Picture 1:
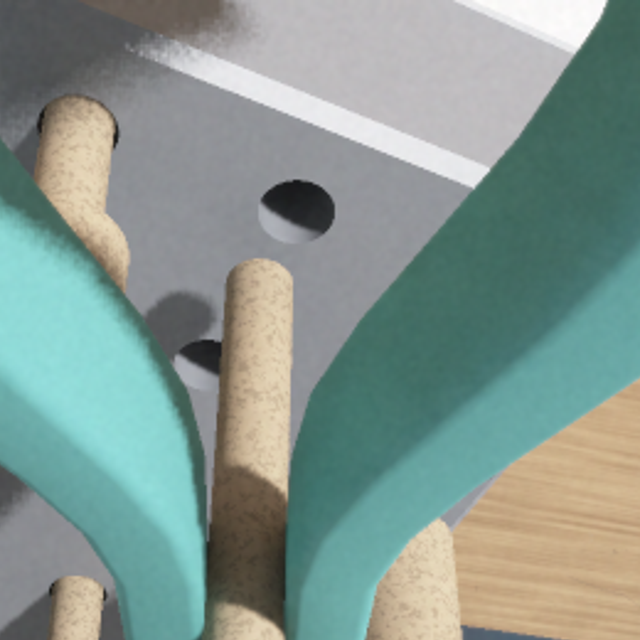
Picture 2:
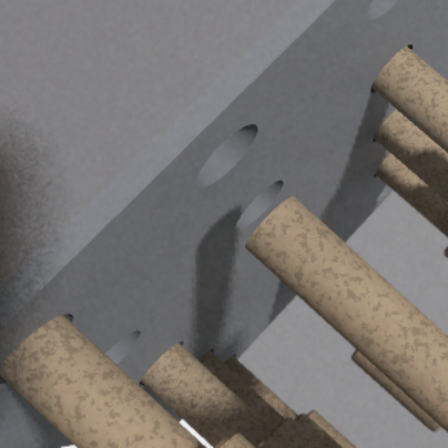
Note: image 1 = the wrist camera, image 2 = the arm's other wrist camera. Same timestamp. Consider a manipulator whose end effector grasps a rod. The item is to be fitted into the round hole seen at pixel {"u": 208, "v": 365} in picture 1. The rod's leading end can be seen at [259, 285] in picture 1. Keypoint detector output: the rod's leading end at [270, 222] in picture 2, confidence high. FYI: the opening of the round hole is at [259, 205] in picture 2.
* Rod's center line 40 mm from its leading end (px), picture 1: [247, 553]
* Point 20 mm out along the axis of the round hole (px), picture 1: [203, 479]
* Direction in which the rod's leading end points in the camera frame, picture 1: [0.03, -0.81, 0.59]
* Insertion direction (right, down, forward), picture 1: [0.01, -0.80, 0.61]
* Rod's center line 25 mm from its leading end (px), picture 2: [433, 370]
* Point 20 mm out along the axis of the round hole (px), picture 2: [368, 301]
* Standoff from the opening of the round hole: 7.1 mm
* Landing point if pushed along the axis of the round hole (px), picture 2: [224, 181]
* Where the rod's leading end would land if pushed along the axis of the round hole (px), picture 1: [260, 245]
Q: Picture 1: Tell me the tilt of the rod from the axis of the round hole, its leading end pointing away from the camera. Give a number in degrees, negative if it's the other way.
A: -1
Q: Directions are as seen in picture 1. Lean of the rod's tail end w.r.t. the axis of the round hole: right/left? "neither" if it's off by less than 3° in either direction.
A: neither
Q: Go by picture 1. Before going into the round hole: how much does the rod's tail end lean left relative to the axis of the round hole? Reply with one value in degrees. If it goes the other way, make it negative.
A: 1
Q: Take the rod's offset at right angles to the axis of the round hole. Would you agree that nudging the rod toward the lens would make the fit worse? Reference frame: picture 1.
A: Yes
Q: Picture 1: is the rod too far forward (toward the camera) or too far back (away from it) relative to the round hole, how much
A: too far forward, 20.0 mm
